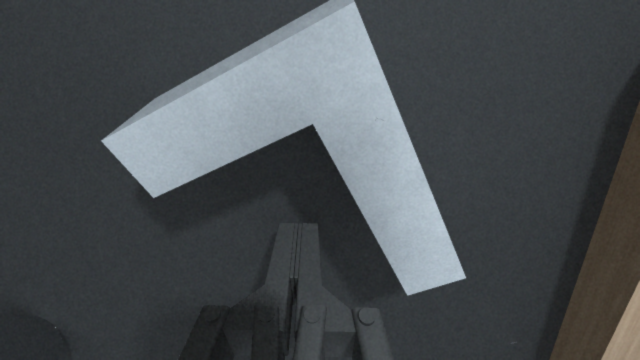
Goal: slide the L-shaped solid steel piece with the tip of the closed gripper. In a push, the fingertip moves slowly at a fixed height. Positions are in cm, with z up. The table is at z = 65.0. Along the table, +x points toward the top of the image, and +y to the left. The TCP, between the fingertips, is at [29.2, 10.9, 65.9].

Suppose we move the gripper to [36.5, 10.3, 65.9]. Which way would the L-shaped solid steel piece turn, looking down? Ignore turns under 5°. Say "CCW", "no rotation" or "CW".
CW
